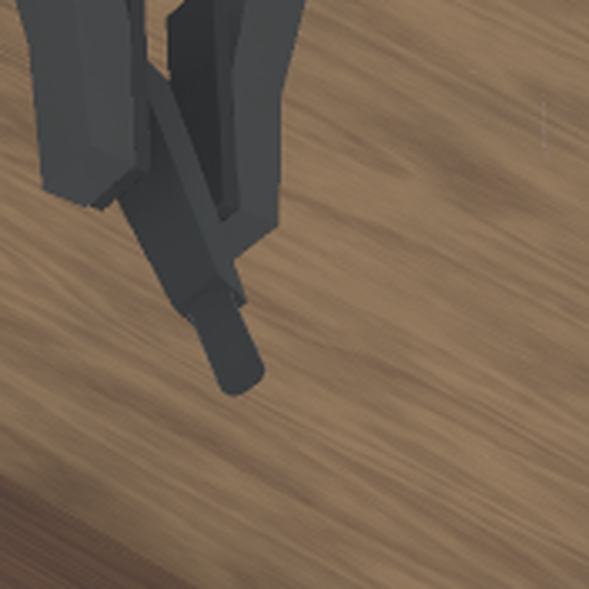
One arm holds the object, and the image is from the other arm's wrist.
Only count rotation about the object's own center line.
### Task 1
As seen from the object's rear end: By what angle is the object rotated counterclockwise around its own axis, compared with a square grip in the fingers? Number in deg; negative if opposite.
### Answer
19

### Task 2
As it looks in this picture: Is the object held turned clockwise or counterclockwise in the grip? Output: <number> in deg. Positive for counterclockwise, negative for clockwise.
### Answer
-19
